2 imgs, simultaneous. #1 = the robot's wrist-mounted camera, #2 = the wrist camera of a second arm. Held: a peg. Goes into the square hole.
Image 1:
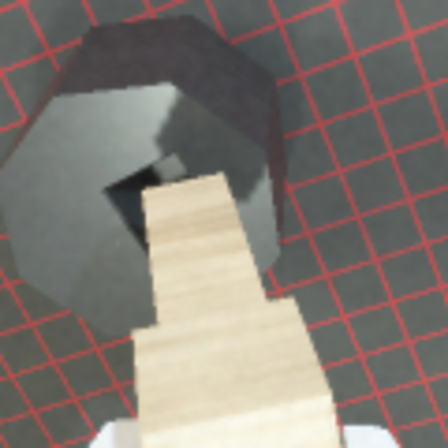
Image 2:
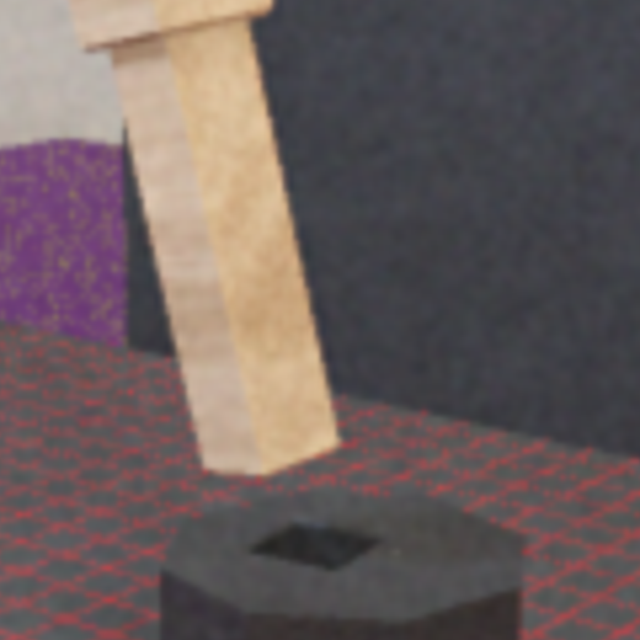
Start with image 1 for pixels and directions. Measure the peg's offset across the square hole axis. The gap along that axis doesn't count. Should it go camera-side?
No.
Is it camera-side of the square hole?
Yes.
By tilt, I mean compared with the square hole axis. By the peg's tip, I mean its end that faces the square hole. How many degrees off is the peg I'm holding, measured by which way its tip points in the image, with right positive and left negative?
-7.8°
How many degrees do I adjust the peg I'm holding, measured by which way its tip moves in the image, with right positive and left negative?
7.8°
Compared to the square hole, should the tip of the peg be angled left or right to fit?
Right.
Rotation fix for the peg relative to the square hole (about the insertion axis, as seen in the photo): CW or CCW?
CCW
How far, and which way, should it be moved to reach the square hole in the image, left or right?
5.6 mm left
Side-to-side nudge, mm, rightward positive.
-5.6 mm
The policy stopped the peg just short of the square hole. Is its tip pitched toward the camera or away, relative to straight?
Its tip is pitched away from the camera.
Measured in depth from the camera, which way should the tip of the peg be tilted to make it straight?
Toward the camera
